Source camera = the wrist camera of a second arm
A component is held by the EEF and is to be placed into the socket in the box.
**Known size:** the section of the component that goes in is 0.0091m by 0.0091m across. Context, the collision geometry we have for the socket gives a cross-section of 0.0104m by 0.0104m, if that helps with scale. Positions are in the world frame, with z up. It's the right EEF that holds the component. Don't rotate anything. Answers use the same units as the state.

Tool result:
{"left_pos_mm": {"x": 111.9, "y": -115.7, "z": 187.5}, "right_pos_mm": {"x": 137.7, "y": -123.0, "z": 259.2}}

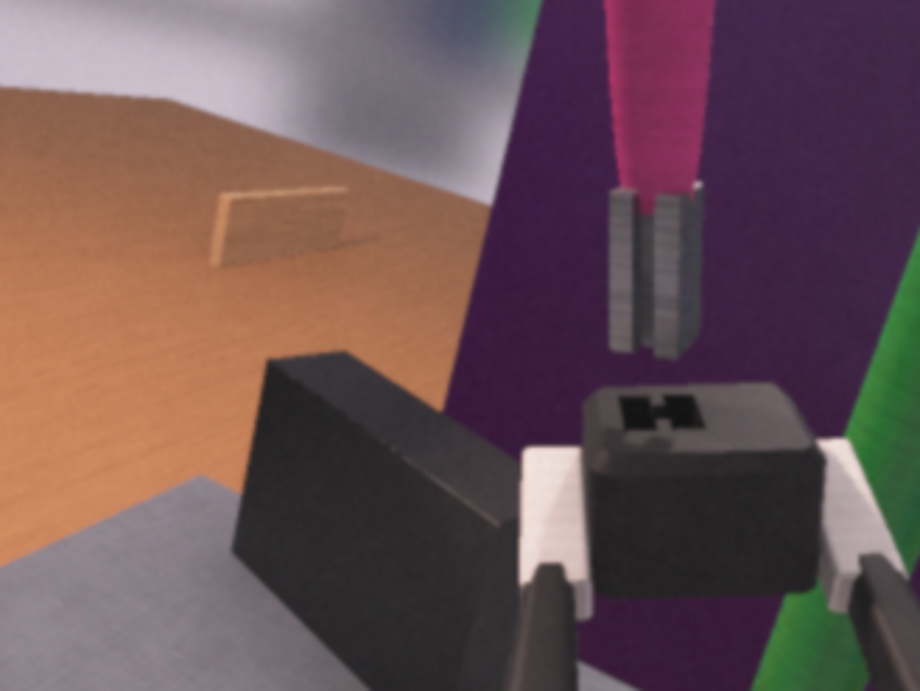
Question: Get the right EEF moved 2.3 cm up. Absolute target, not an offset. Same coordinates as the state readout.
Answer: {"x": 137.7, "y": -123.0, "z": 282.2}
